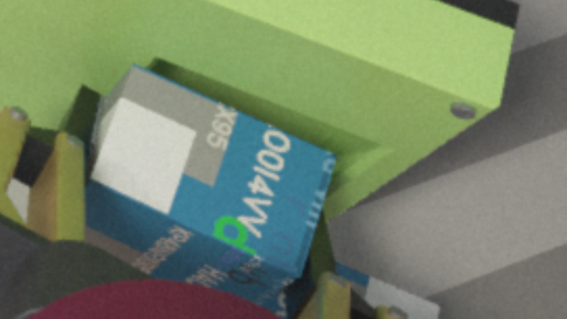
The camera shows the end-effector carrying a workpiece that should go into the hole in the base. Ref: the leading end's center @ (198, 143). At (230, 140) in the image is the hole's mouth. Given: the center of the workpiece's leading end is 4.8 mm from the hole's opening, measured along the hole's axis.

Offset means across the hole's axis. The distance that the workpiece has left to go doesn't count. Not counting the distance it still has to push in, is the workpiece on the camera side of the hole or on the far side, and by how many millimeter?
On the camera side, 2.4 mm.
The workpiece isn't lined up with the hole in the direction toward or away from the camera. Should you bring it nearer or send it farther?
Farther
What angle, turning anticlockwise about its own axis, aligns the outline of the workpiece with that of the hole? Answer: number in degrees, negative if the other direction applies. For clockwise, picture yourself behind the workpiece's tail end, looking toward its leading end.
0
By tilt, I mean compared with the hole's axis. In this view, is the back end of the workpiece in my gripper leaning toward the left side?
Yes
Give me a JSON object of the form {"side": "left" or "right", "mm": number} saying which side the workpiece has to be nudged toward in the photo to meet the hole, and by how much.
{"side": "right", "mm": 7.7}
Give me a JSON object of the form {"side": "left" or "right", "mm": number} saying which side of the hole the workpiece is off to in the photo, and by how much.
{"side": "left", "mm": 7.7}
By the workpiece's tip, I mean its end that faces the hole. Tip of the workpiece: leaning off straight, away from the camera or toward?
Away
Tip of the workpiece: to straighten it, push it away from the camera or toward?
Toward
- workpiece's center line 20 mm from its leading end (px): (176, 206)
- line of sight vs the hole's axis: 66°
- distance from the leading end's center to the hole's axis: 0.0081 m
